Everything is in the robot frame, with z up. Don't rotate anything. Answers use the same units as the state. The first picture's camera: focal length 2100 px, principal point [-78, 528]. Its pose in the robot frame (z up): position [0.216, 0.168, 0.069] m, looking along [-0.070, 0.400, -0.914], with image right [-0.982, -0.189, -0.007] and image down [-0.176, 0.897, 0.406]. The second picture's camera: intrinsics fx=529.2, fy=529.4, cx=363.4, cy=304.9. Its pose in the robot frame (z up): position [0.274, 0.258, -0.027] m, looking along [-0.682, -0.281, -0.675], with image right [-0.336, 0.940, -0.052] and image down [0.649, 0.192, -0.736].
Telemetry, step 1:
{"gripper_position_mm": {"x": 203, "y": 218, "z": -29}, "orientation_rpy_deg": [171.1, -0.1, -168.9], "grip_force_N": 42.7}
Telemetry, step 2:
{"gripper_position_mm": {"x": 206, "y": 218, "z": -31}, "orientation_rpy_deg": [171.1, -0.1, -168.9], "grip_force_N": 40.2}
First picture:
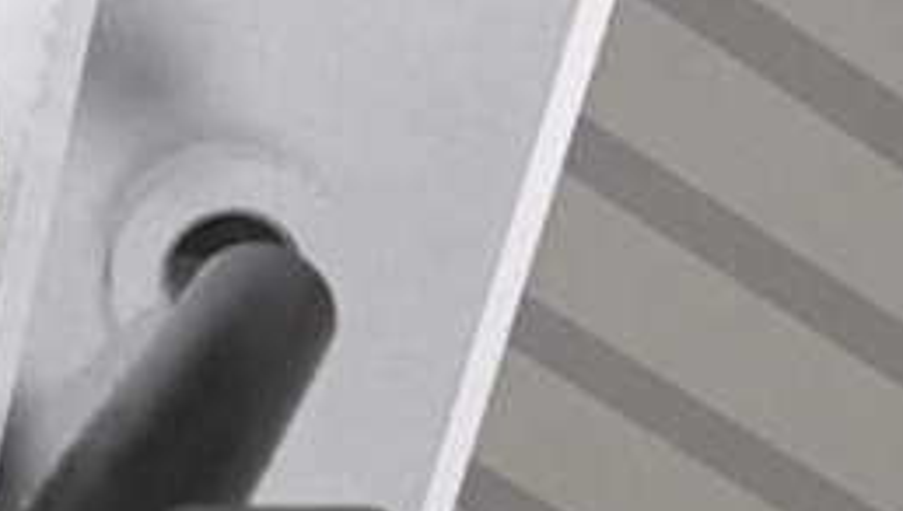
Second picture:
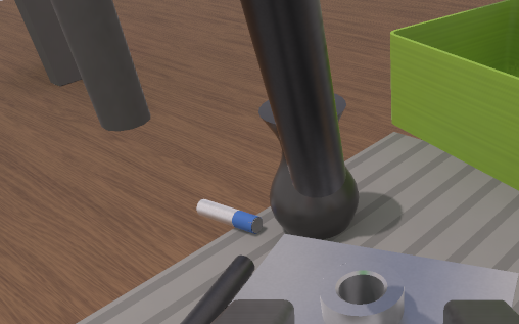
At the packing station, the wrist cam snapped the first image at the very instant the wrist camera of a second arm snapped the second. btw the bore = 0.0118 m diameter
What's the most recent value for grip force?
40.2 N
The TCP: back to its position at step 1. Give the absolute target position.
{"x": 203, "y": 218, "z": -29}
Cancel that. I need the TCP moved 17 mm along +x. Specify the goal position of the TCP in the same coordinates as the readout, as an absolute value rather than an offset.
{"x": 223, "y": 218, "z": -31}
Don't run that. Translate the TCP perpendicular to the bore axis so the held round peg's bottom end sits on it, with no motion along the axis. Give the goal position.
{"x": 203, "y": 225, "z": -31}
